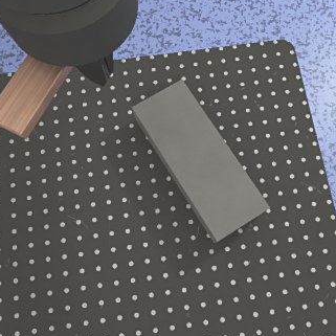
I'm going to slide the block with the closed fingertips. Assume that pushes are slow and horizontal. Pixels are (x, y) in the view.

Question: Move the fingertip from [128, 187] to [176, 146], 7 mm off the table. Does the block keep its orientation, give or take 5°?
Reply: No.
